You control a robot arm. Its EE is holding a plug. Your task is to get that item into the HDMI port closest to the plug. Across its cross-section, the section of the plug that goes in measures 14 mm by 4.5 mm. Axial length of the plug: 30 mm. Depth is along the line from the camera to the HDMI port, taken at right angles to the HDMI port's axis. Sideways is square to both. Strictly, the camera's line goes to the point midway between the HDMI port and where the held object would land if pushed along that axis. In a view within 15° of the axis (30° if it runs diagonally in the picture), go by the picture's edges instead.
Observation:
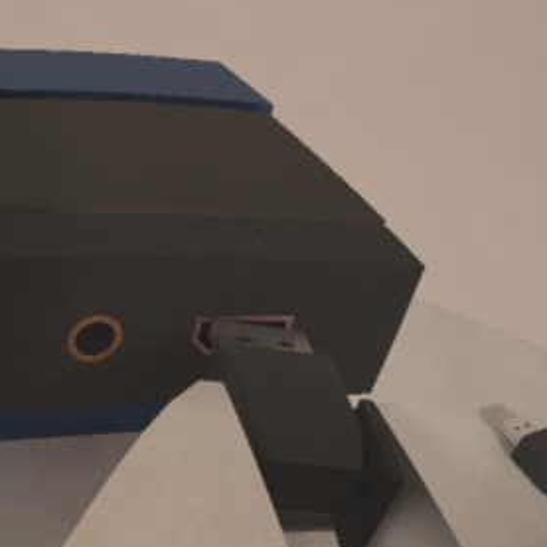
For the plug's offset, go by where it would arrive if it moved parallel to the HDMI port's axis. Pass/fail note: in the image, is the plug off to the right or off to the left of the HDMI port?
Off to the right
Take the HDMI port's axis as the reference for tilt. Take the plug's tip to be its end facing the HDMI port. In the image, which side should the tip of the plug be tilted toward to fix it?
Left
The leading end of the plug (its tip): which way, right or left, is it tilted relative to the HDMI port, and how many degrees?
Right, 9°
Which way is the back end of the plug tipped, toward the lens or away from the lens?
Toward the lens
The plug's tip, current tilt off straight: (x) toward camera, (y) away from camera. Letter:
y
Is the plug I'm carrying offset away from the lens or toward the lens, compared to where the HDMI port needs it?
It's offset toward the lens.
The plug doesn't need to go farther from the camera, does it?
Yes, it does.
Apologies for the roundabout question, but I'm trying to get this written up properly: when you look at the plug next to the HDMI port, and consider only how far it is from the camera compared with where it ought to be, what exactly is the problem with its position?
It's too close to the camera
